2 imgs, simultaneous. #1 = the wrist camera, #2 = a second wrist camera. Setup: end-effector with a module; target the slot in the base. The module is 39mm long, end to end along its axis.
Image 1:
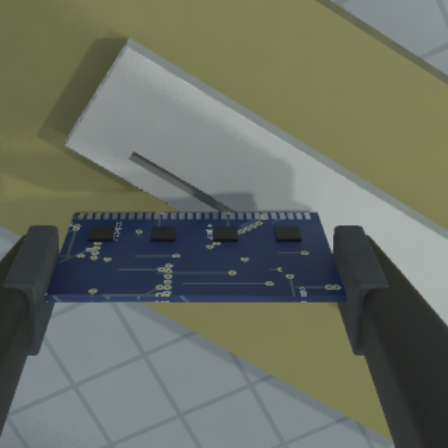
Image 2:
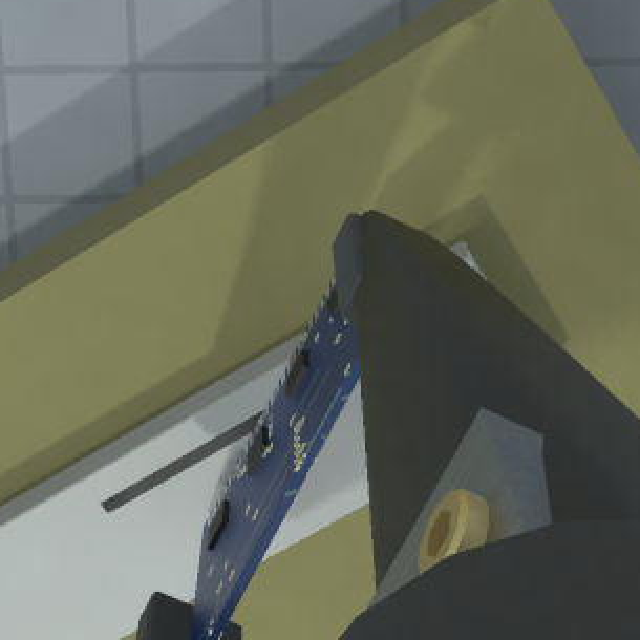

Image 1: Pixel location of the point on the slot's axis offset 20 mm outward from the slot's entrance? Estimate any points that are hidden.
[240, 256]
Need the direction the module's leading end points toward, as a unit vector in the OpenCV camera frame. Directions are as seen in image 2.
[0.00, -0.25, 0.97]
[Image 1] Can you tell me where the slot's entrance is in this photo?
[235, 215]
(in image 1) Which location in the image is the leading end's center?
[196, 215]
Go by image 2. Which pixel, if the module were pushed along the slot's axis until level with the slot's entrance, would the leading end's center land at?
[284, 377]
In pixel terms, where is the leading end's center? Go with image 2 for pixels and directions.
[284, 381]
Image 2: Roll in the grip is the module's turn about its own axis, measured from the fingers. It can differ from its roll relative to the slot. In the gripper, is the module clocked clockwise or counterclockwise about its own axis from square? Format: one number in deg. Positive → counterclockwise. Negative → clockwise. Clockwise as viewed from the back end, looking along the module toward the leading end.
0.0
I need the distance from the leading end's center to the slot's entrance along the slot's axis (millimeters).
1.6
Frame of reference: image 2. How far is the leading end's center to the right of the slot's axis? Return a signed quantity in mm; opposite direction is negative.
4.5
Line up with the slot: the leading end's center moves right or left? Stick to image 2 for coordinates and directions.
left
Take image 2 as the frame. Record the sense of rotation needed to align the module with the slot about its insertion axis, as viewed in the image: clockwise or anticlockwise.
clockwise
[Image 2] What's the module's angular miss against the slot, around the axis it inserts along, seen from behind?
32.2 degrees counterclockwise
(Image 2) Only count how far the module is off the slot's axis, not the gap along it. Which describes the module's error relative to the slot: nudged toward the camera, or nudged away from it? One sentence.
It's nudged toward the camera.
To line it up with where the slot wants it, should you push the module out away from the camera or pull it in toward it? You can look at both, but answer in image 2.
Push out
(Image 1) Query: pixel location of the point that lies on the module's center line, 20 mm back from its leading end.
[196, 254]
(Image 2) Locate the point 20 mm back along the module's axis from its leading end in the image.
[284, 439]
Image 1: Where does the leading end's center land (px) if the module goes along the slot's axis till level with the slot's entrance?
[195, 212]
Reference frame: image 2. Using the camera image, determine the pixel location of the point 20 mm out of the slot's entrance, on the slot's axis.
[247, 484]
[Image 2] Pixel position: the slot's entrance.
[253, 423]
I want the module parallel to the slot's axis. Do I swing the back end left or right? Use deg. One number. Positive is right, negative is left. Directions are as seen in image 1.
0.1
